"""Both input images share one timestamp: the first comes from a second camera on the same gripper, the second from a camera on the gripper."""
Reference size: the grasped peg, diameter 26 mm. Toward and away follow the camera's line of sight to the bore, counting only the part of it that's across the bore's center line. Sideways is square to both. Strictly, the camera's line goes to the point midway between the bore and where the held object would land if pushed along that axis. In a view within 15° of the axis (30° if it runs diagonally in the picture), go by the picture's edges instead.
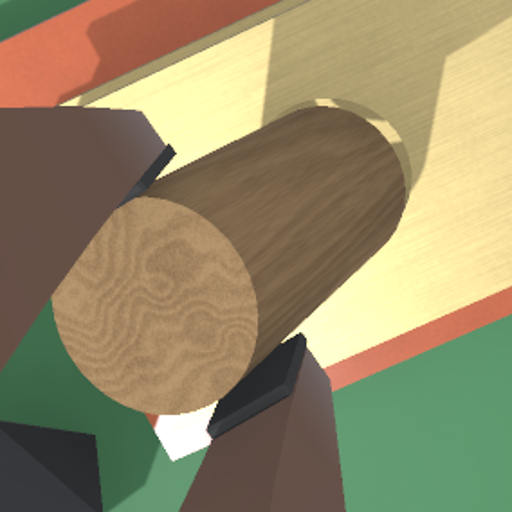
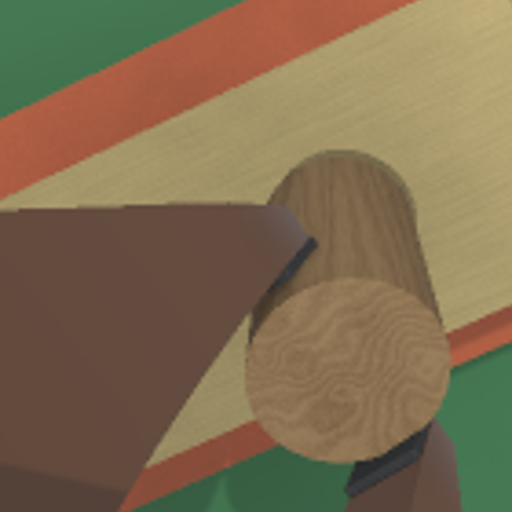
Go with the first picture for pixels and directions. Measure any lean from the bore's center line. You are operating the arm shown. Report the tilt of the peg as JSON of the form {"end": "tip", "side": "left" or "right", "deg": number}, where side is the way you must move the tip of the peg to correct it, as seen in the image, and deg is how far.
{"end": "tip", "side": "left", "deg": 14}
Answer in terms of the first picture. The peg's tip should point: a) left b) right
a
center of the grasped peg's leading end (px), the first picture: [326, 186]
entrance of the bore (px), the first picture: [330, 176]
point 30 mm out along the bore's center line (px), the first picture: [304, 245]
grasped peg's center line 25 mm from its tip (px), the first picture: [261, 231]
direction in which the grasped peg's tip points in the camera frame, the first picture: [0.24, -0.14, 0.96]
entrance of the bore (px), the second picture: [344, 220]
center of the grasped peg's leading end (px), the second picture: [338, 228]
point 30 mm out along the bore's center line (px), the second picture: [302, 273]
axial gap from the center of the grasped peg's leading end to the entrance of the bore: 0.51 cm
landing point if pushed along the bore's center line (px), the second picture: [344, 220]
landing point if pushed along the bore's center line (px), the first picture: [330, 176]
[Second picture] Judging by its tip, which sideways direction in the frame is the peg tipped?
Left
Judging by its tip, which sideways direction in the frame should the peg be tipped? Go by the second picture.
Right
